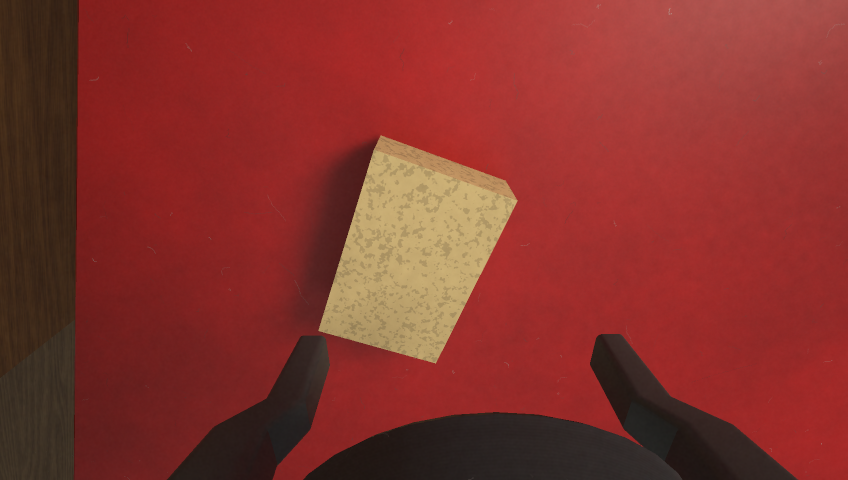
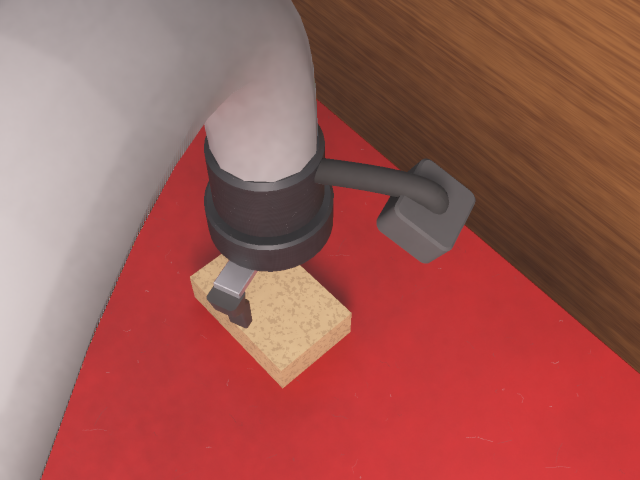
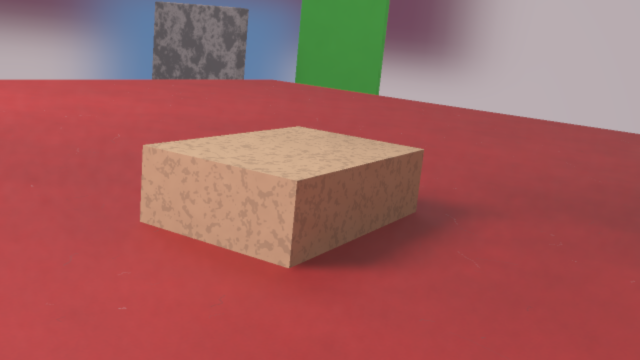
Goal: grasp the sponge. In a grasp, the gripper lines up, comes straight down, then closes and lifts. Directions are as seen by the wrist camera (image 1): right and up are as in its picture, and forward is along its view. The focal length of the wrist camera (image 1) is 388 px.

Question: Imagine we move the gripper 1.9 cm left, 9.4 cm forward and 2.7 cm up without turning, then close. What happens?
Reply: It's held firmly, and lifts cleanly.

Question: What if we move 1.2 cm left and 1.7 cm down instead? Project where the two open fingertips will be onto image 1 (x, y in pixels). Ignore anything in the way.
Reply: (289, 407) and (553, 406)

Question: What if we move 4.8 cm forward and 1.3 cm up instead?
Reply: (355, 289) and (544, 288)

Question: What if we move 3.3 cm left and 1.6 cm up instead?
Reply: (221, 301) and (486, 299)
